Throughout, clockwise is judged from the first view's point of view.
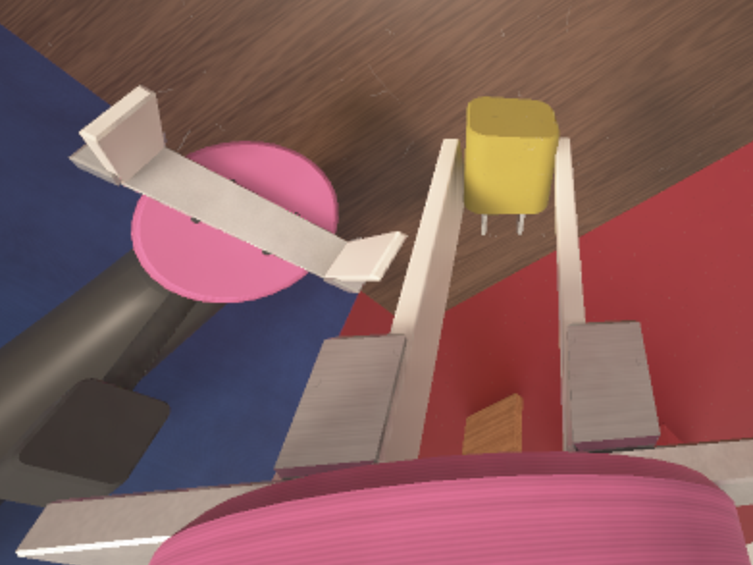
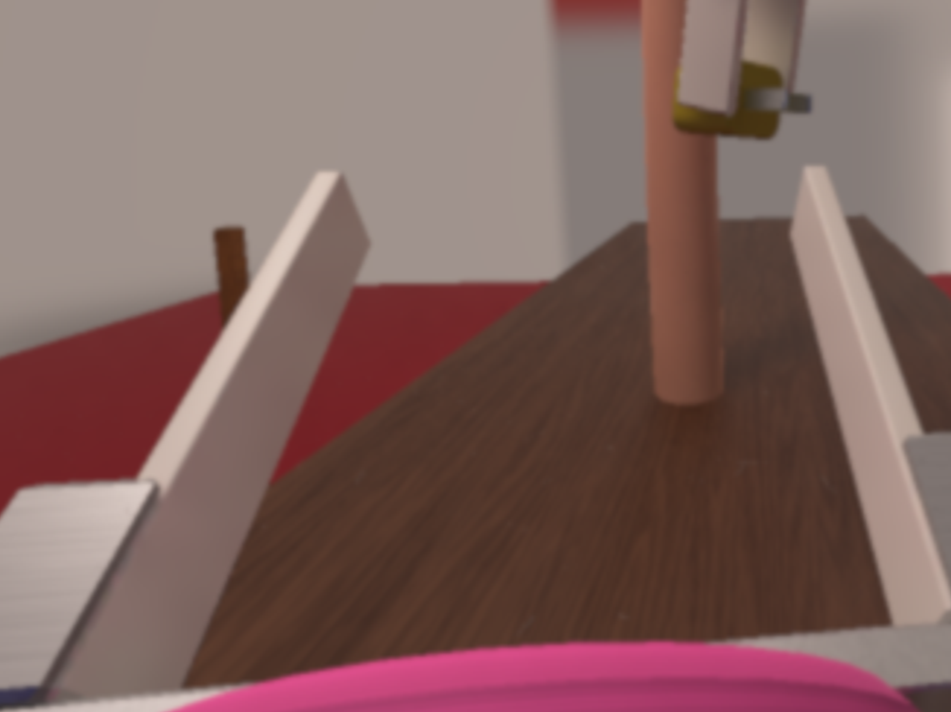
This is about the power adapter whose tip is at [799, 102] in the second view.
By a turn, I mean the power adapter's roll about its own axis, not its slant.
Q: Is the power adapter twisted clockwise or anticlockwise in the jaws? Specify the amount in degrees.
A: anticlockwise, 7°
